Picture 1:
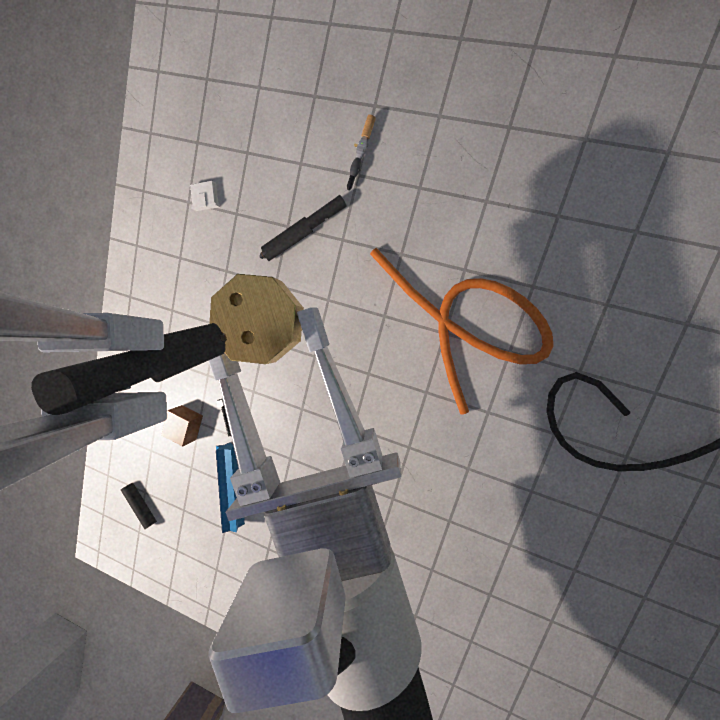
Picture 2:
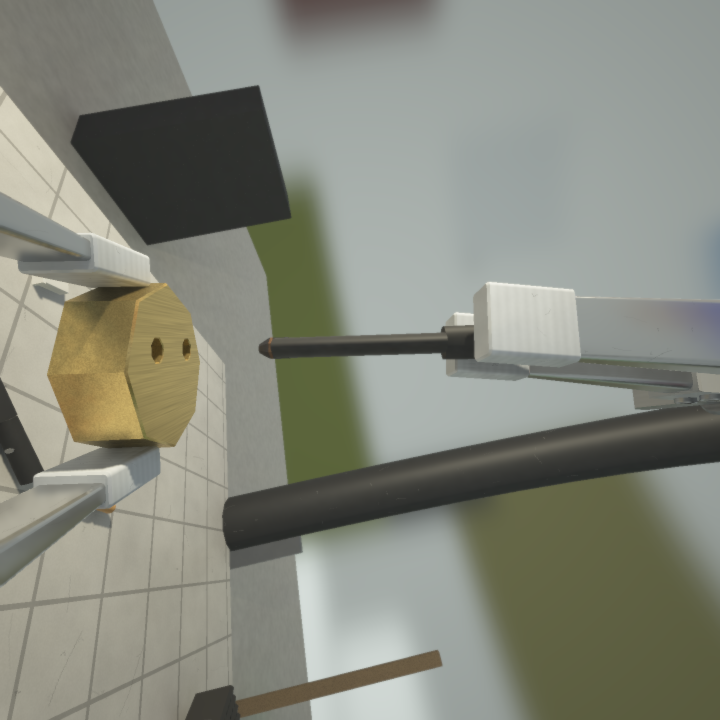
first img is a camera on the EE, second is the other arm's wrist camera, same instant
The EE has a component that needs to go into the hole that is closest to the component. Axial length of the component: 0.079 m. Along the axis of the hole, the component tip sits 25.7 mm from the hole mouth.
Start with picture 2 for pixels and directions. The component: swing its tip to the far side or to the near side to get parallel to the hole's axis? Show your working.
Tip at [260, 348]
50 mm back along its center line: [452, 342]
If it were straight, that would be at [445, 343]
The difference has a component of 9.2 px to the near side
At about 1.26 px/mm, that's 9.2 / 1.26 = 7.3 mm
Its tail end leans asin(7.3 / 50) = 8° that way, so its tip points to the far side
=> Near side

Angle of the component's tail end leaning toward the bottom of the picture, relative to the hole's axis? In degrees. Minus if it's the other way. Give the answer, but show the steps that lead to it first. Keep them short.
Tip at [260, 348]
50 mm back along its center line: [452, 342]
If it were straight, that would be at [445, 343]
The difference has a component of 0.9 px toward the top of the picture
At about 3.77 px/mm, that's 0.9 / 3.77 = 0.2 mm
Its tail end leans asin(0.2 / 50) = 0° that way
=> 0
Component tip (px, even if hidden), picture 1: [222, 337]
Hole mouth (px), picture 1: [247, 337]
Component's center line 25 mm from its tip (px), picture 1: [191, 347]
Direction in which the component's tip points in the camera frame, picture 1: [0.06, -0.20, 0.98]
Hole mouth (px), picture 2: [157, 350]
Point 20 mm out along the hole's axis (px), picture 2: [237, 348]
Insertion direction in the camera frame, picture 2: [-1.00, 0.03, -0.09]
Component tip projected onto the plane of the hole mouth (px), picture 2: [157, 351]
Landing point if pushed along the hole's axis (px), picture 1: [248, 337]
